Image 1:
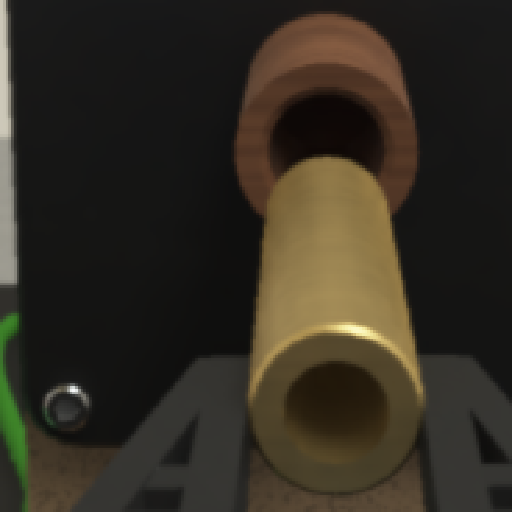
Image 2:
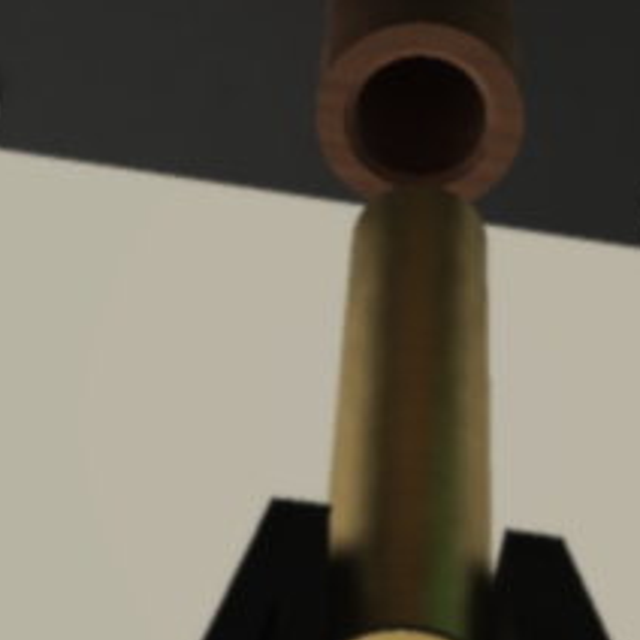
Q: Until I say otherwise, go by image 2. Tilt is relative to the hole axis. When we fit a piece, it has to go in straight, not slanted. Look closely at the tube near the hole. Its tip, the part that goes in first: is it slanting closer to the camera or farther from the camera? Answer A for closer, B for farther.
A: A
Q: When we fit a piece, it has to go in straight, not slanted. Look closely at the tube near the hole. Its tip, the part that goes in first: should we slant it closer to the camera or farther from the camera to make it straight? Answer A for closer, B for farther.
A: B
